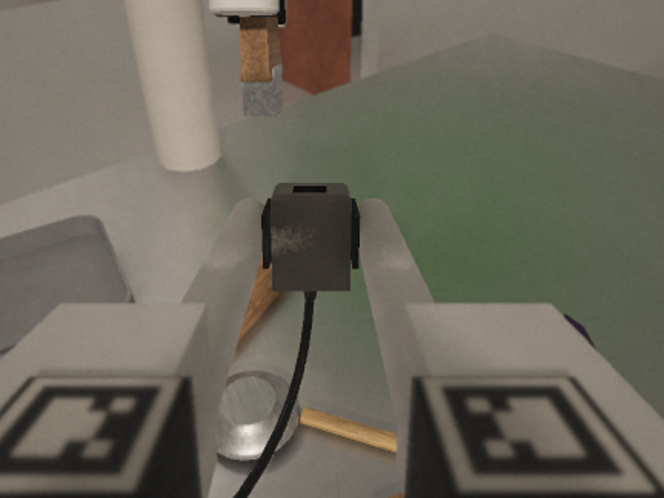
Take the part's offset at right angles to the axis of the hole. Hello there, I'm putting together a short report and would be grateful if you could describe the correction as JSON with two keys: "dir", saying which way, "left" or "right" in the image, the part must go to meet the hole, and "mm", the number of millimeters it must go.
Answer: {"dir": "right", "mm": 12}
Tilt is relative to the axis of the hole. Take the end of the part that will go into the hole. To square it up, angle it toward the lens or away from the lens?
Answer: Toward the lens
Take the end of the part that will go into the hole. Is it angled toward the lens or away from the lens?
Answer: Away from the lens
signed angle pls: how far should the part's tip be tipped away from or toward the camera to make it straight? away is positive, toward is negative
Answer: -9°
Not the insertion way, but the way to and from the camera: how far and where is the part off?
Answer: 4 mm too close to the camera
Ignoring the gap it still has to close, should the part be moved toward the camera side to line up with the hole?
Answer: No
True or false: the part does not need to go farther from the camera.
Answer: False
